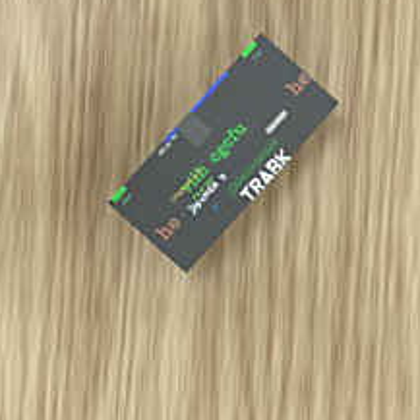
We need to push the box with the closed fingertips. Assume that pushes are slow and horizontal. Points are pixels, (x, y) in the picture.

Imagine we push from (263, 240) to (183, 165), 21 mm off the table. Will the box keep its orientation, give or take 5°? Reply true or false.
false
